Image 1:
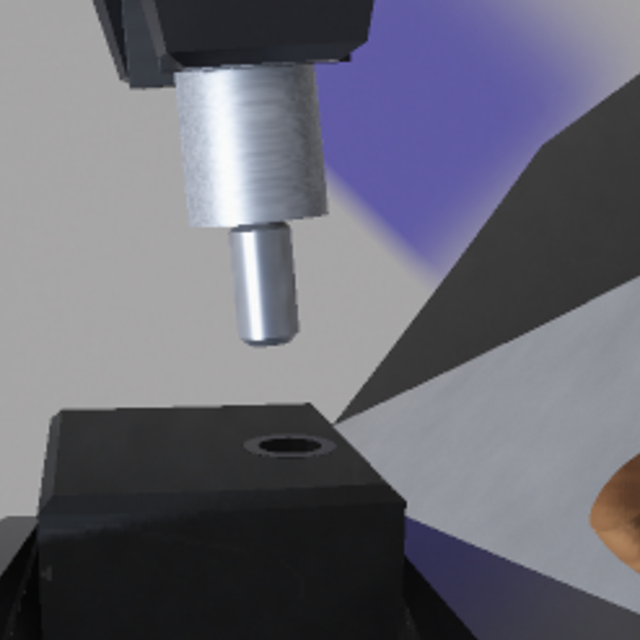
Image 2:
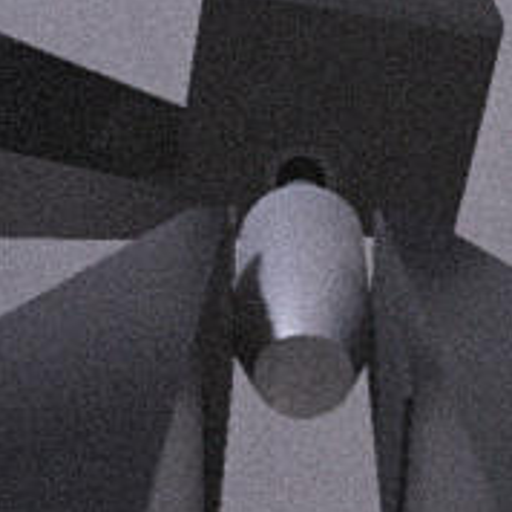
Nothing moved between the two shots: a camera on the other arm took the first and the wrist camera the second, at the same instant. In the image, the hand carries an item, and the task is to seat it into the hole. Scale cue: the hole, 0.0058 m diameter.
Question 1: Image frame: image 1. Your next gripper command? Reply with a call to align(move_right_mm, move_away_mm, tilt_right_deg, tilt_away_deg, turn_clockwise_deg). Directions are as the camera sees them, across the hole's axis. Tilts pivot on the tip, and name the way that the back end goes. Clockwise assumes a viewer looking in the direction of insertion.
align(1.9, 0.3, 5, 0, 0)
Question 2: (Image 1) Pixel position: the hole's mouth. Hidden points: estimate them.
(289, 446)
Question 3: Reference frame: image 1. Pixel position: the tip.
(269, 342)
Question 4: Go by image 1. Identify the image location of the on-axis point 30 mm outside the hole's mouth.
(290, 113)
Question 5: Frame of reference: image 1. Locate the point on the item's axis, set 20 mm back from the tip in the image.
(249, 118)
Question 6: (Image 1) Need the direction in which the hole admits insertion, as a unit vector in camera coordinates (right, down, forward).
[0.01, 1.00, 0.09]
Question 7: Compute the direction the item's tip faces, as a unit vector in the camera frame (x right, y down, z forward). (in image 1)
[0.09, 0.99, 0.09]
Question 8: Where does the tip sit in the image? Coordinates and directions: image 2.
(301, 201)
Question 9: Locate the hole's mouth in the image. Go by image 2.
(300, 178)
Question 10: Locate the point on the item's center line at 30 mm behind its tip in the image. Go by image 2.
(303, 331)
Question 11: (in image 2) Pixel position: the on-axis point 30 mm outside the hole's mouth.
(292, 315)
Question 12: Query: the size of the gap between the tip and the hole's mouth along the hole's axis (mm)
9.6 mm
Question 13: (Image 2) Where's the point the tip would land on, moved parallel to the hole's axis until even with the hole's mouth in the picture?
(303, 164)
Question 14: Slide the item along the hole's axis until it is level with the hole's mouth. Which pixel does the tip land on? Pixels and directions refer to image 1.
(269, 446)
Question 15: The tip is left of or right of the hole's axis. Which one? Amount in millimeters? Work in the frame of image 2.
right, 0.2 mm
